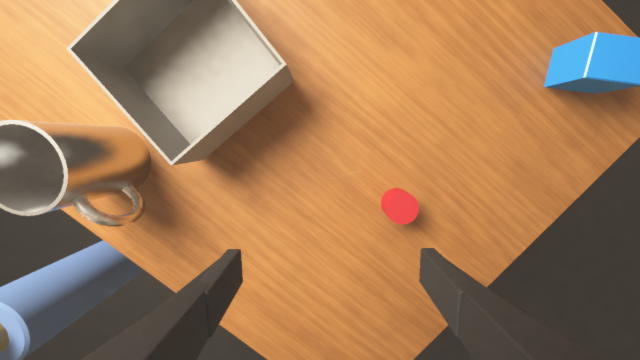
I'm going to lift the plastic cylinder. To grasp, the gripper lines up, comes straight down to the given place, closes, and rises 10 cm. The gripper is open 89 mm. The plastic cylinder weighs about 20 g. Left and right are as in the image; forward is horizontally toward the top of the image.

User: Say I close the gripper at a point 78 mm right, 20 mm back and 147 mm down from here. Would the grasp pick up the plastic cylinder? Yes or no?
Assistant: Yes
